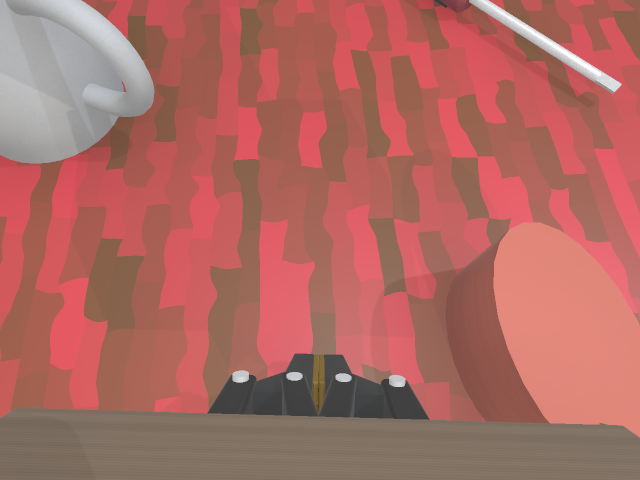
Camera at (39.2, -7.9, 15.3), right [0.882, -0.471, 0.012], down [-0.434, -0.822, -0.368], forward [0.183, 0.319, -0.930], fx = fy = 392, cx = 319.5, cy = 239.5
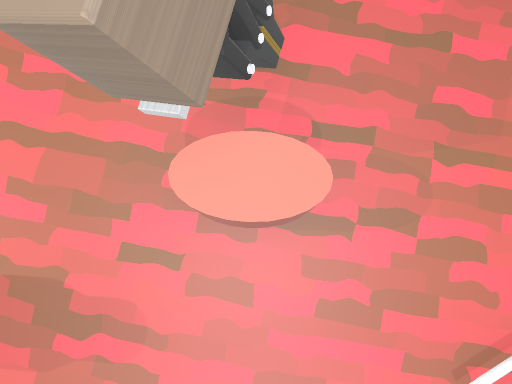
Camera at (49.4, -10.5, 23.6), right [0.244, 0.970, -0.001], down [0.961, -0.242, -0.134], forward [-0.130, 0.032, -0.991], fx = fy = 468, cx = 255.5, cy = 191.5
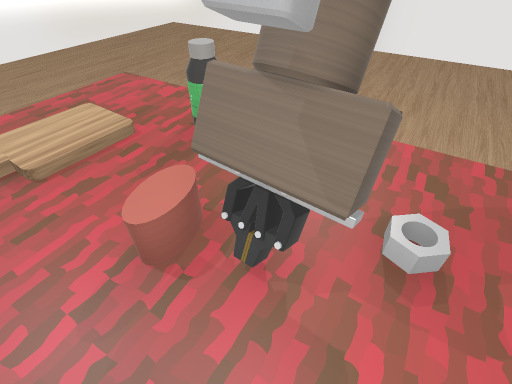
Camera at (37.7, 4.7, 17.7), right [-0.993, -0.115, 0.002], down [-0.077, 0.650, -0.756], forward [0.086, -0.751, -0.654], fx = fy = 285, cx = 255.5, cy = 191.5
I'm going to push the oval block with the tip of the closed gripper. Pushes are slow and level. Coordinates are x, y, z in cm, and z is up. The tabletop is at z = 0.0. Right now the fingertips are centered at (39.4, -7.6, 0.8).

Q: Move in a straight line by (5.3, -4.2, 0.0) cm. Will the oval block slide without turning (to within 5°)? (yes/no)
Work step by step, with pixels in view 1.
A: The push goes from (318, 382) to (515, 421).
In view 1, it goes mostly right.
The center of mass is at (532, 344). Projected to the push's height, it's at (511, 348).
The push's line passes below the center of mass.
Pushing right, below the center of mass, turns it counterclockwise.
Answer: no
